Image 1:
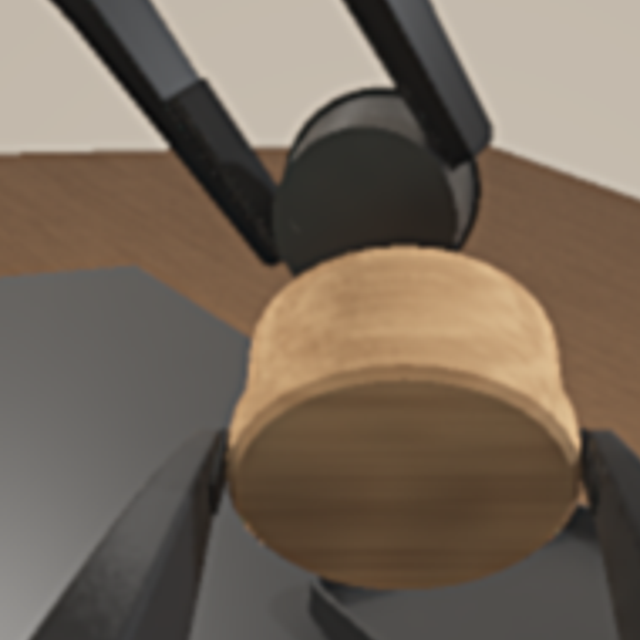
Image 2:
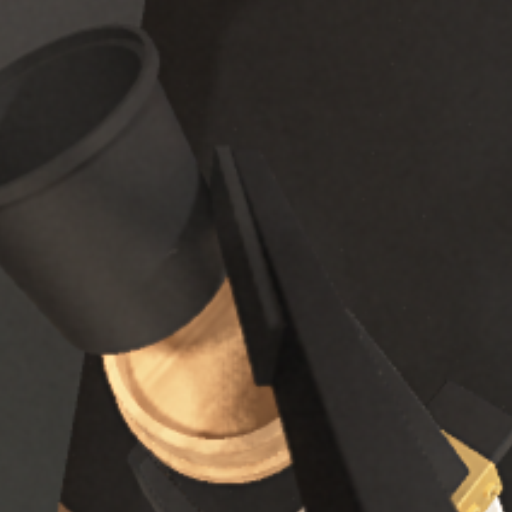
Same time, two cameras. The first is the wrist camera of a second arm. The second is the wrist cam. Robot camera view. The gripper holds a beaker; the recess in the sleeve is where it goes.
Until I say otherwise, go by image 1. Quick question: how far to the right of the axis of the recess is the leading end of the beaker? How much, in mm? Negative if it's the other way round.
-6.3
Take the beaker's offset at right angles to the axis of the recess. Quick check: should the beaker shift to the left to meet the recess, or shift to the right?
It should shift to the right.
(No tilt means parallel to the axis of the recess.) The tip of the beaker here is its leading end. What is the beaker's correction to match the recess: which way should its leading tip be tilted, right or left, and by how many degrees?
Right, 5 degrees
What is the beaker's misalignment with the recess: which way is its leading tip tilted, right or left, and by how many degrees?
Left, 5 degrees
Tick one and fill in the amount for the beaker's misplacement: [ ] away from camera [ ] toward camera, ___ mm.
Away from camera, 4.0 mm
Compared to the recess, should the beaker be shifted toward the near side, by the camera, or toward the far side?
Toward the near side, 4.0 mm.
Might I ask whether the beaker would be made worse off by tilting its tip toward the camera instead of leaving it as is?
Yes
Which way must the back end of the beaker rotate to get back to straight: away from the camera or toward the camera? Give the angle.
Toward the camera, 28°
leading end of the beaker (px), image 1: (364, 222)
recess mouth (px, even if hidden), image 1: (404, 363)
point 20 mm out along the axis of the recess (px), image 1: (404, 270)
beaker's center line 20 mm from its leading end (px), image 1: (375, 202)
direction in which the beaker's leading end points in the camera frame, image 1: [-0.07, 0.37, -0.92]
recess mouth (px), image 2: (210, 335)
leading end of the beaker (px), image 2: (140, 275)
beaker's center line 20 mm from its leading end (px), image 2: (79, 182)
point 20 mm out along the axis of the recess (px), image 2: (198, 298)
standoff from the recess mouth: 36.1 mm
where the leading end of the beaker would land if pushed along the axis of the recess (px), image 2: (173, 347)
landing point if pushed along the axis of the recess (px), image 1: (359, 382)
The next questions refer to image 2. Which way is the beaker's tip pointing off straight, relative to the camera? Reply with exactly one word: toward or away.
toward
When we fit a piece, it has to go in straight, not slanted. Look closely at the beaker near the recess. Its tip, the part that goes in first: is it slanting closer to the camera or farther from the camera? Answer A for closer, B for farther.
A
